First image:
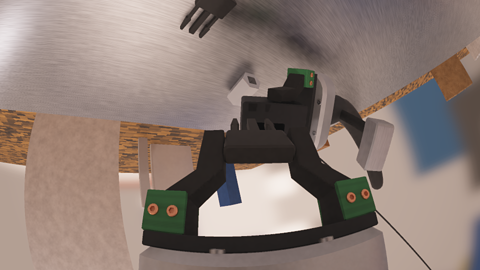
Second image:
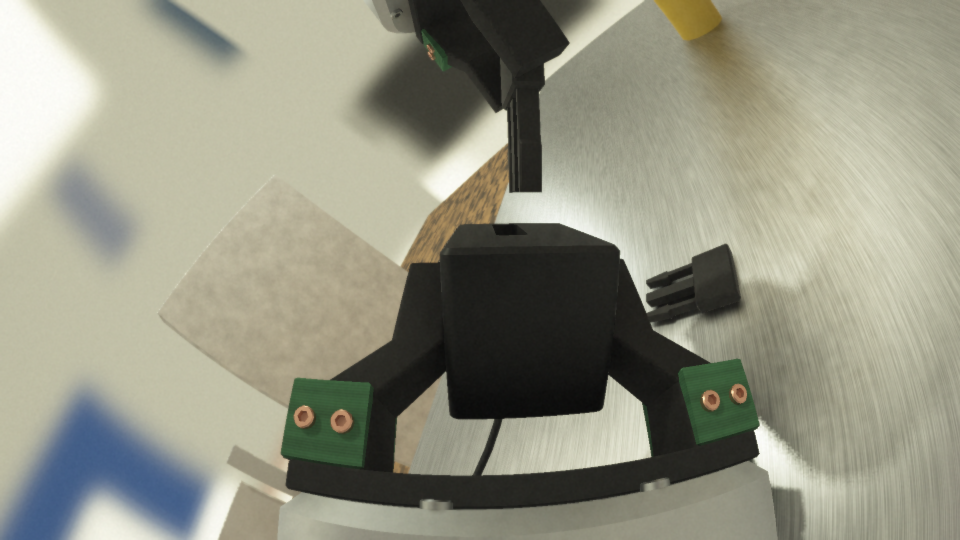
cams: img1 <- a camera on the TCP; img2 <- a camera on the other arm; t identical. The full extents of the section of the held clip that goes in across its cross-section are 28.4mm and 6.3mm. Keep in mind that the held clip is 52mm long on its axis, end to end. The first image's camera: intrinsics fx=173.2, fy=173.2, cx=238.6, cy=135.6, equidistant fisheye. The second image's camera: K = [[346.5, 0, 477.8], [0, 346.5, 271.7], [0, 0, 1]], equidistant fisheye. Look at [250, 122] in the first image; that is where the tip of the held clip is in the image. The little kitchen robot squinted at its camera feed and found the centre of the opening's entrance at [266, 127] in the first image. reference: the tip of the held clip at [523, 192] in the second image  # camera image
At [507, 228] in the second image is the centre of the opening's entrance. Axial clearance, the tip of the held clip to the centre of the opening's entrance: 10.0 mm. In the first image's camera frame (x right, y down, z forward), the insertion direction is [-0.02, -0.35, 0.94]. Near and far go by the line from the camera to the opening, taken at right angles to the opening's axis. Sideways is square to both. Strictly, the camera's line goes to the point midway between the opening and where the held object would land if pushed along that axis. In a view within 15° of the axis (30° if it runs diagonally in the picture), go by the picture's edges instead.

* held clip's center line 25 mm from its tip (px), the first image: [254, 134]
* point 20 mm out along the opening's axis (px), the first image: [271, 136]
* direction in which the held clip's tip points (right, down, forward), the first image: [-0.02, -0.35, 0.94]
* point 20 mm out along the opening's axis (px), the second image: [506, 155]
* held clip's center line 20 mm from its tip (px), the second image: [522, 129]
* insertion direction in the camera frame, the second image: [0.02, 0.98, 0.22]
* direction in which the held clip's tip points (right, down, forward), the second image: [0.03, 0.97, 0.22]
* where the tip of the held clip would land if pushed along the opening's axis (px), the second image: [524, 224]
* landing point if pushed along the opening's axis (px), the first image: [249, 118]
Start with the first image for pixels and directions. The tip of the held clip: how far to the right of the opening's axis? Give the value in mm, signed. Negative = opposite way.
-9.4
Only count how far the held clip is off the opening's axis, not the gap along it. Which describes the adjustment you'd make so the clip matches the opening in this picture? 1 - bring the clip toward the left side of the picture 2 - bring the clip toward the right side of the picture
2
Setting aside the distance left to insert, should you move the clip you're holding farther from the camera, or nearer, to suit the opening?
Farther
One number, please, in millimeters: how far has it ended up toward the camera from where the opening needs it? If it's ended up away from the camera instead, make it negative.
+11.9 mm
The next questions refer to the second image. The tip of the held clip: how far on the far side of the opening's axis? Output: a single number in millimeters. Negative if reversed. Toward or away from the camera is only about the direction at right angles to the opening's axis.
14.4
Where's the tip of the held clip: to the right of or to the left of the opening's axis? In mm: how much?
right, 4.9 mm
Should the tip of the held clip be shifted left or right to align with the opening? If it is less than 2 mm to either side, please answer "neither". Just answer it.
left
